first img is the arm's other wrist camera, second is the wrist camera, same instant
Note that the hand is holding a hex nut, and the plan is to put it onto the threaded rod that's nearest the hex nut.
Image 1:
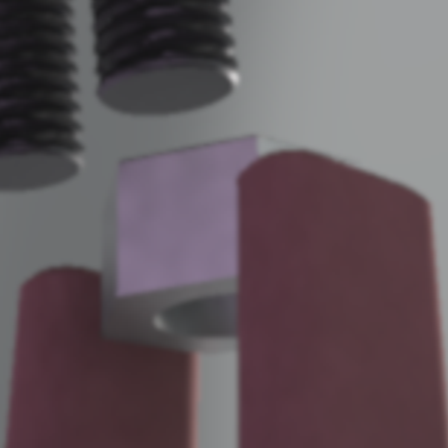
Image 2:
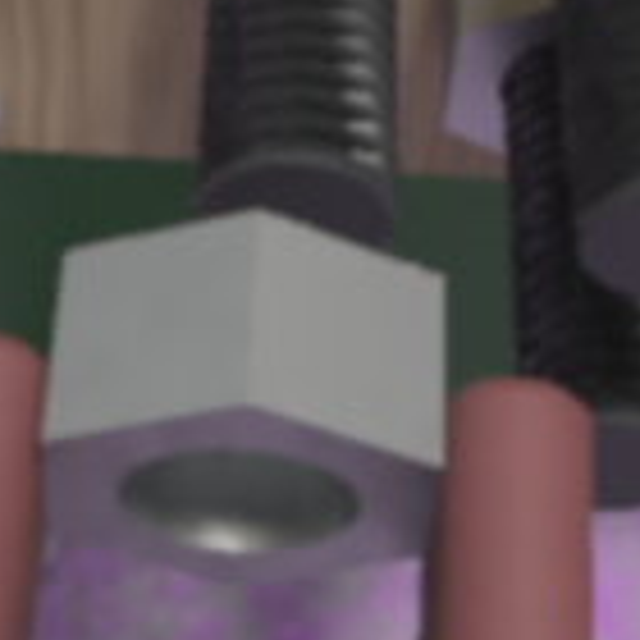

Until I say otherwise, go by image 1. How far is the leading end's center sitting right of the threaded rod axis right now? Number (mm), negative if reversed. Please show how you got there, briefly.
Leading end at [230, 186], threaded rod at [168, 92]
Gap along the axis ≈ 6.8 mm
Pushed straight on, it lands at [219, 89]
Its miss has a component of 50.5 px right
Scale that way ≈ 14.69 px/mm
Offset = 50.5 / 14.69 = 3.4 mm
Answer: 3.4
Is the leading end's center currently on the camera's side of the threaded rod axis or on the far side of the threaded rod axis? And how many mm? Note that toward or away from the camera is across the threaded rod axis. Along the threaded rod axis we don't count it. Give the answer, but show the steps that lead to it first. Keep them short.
Image 1: leading end at [230, 186], threaded rod at [168, 92]
Image 2: leading end at [250, 311], threaded rod at [294, 222]
Let g be the gap along the axis, d the offset away from image 1's camera, and s the offset to the right in image 1
s ≈ 3.4 mm
In image 1 it looks 6.5 mm out along the axis: 0.94 g + 0.34 d - 0.01 s = 6.5
In image 2 it looks -1.8 mm across the axis (right is positive): 0.77 d - 0.63 s = -1.8
Solving: g = 6.8 mm, d = 0.4 mm
Answer: Far side, 0.4 mm
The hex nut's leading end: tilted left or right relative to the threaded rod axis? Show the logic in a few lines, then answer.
Leading end at [230, 186]
10 mm back along its center line: [237, 340]
If it were straight, that would be at [248, 342]
The difference has a component of 11.1 px left
At about 15.97 px/mm, that's 11.1 / 15.97 = 0.7 mm
Its back end leans asin(0.7 / 10) = 4° that way, so its leading end points right
Answer: Right
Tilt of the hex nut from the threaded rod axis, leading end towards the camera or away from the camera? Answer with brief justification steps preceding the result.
Leading end at [230, 186]
10 mm back along its center line: [237, 340]
If it were straight, that would be at [248, 342]
The difference has a component of 2.1 px towards the camera
At about 2.99 px/mm, that's 2.1 / 2.99 = 0.7 mm
Its back end leans asin(0.7 / 10) = 4° that way, so its leading end points away from the camera
Answer: Away
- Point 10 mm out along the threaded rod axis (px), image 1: [183, 239]
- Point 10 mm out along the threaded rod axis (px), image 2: [287, 415]
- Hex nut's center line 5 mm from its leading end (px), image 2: [243, 420]
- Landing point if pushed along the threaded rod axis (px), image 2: [257, 183]
